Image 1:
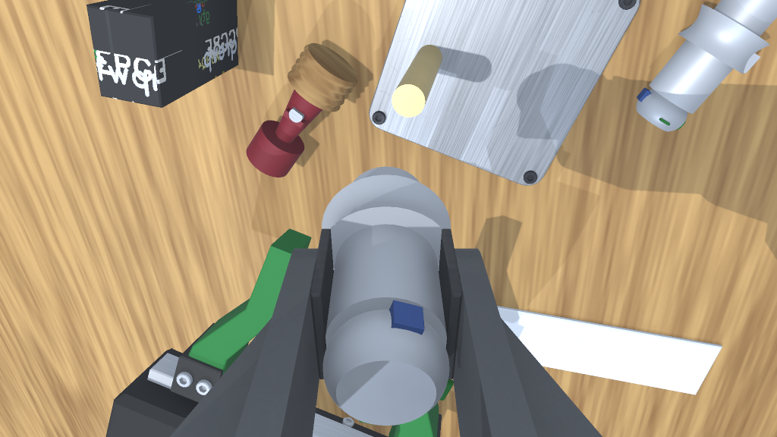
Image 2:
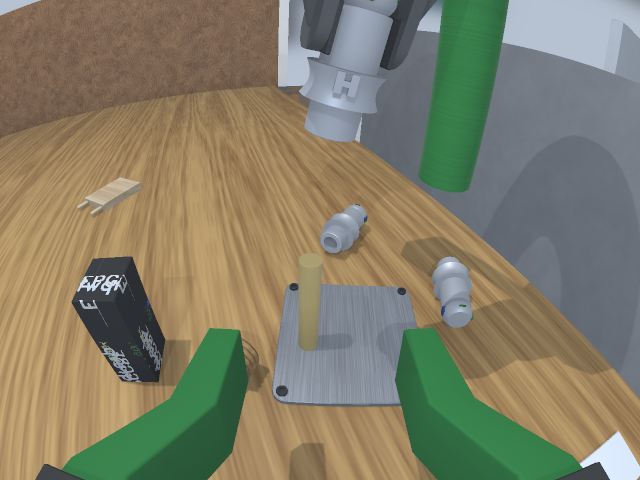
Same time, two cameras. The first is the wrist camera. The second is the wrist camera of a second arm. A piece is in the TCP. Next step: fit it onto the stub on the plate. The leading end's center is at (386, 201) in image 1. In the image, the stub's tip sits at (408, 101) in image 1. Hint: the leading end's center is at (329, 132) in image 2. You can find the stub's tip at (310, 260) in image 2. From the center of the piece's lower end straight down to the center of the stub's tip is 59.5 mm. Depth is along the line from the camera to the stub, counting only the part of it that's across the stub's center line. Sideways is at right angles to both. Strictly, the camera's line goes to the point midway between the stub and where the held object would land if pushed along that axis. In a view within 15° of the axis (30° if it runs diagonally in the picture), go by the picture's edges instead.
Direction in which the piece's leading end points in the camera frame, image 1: [0.00, -0.56, 0.83]
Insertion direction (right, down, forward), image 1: [0.18, -0.50, 0.85]
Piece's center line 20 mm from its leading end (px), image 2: (344, 77)
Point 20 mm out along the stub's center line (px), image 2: (311, 222)
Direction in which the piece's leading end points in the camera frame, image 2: [-0.23, 0.79, 0.57]
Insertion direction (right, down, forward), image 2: [-0.04, 0.82, 0.58]
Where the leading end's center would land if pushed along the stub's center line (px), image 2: (321, 266)
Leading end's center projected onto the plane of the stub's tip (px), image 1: (419, 117)
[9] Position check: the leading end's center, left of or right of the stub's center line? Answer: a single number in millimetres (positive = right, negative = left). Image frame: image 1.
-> 5.3
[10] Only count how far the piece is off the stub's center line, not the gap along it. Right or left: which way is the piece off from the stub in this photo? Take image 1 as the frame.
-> It's off to the right.
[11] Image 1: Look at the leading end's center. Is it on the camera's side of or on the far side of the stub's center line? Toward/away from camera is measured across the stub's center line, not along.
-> Far side
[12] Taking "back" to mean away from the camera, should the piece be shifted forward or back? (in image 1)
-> forward
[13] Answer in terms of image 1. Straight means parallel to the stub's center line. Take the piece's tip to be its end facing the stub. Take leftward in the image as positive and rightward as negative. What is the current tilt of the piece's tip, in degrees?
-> 11°
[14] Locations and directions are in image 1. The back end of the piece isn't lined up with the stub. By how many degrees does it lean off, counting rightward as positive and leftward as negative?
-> +11°
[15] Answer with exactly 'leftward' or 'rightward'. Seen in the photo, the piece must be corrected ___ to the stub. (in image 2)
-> leftward
